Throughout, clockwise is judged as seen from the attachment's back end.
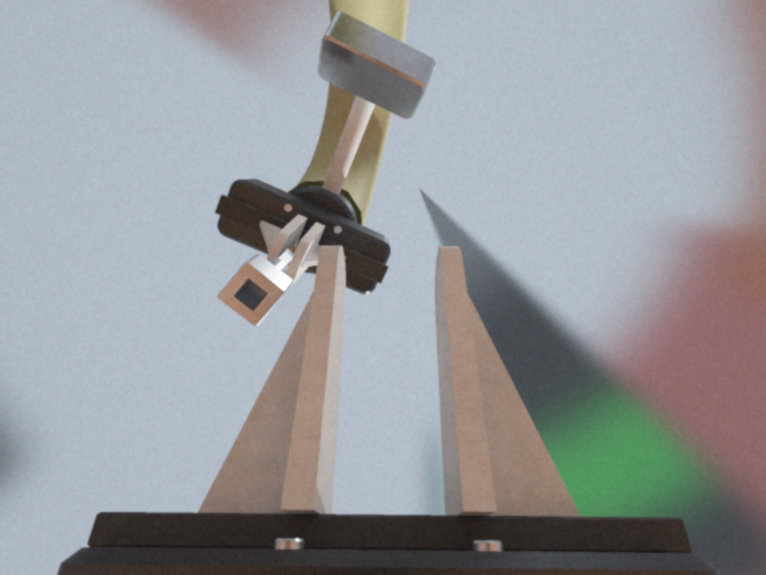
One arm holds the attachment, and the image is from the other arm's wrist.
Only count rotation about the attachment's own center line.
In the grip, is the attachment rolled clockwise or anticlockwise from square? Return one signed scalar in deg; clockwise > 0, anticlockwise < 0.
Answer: -17

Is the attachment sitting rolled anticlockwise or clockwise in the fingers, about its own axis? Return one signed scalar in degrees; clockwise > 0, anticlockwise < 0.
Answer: -17
